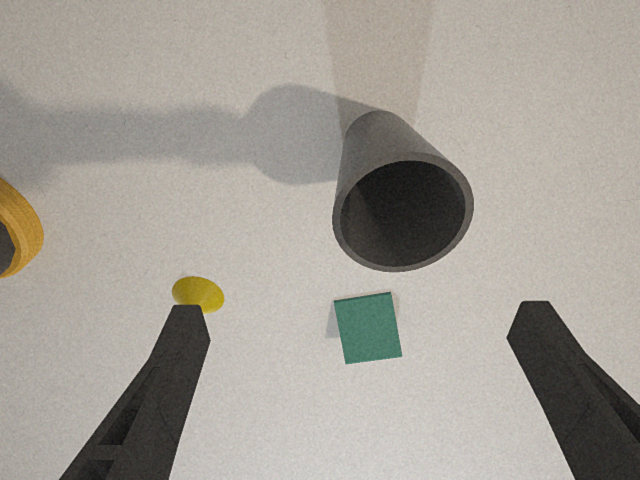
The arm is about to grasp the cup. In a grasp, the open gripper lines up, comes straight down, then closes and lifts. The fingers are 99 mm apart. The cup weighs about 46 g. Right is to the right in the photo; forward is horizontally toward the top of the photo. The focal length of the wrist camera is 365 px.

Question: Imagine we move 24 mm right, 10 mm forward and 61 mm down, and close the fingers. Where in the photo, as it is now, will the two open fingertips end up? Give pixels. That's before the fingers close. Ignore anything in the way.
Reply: (291, 203) and (514, 200)

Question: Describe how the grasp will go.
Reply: It's held firmly, and lifts cleanly.
